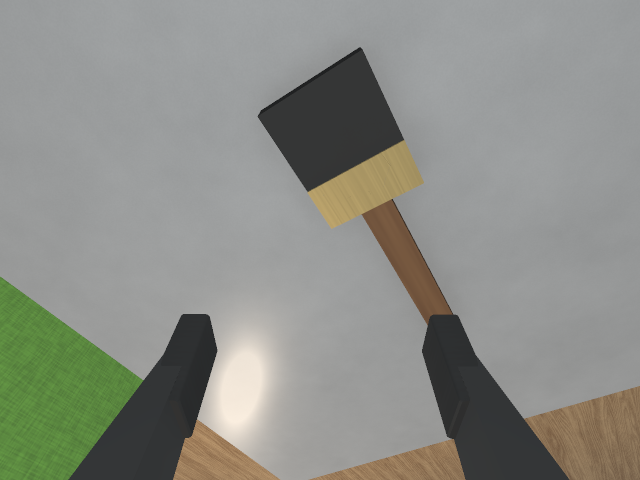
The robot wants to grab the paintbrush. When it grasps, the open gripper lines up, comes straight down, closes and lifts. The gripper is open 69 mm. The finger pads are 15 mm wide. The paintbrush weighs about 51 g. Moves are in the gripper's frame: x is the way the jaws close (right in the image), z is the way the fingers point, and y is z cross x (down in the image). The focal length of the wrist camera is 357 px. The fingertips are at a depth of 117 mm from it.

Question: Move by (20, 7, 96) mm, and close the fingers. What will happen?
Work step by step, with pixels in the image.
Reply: Open fingertips: (293, 211) and (416, 211)
Their height above the table: 7 mm
Way in: clear.
The fingers overlap it by 6 mm from their tips.
Width at the pads: 49 mm
Once gripped, the pads press on it about 20° from head-on.
Weight: about 51 g
Center of mass: (376, 204), 10 mm horizontally from the middle of where it's gripped
The pads can hold that.
Answer: It's held firmly, and lifts cleanly.

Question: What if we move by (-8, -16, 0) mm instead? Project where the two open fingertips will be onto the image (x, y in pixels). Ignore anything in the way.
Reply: (180, 297) and (407, 297)
